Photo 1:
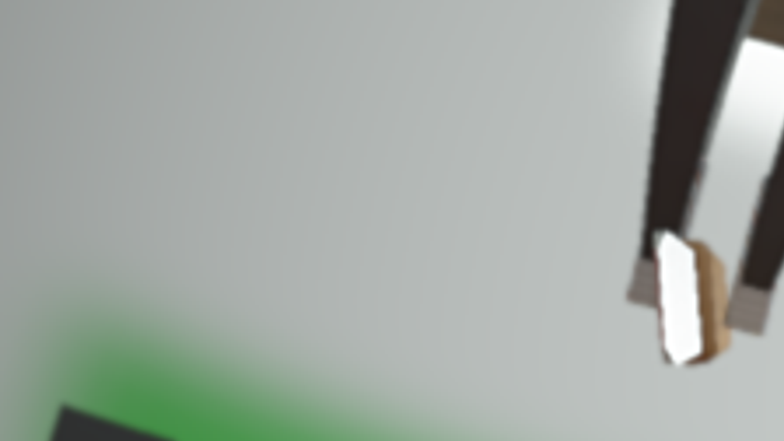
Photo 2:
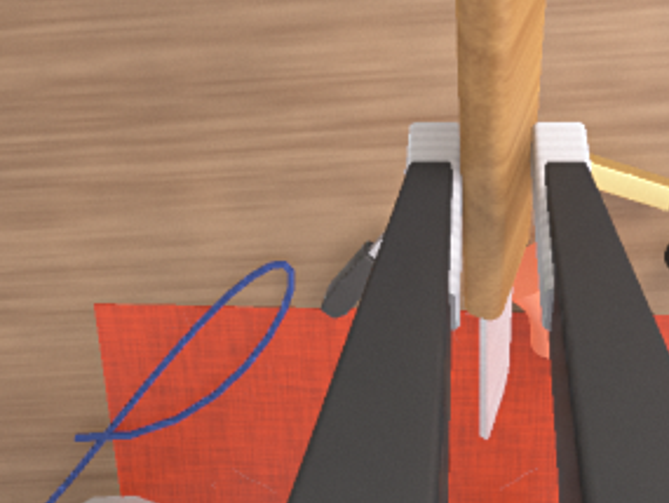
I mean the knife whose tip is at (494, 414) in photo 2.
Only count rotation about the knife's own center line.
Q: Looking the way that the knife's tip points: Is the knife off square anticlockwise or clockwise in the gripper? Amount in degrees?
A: 20° clockwise
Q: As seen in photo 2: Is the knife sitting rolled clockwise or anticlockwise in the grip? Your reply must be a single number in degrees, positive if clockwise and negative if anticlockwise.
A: 20
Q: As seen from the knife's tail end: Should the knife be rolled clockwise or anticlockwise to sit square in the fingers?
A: anticlockwise
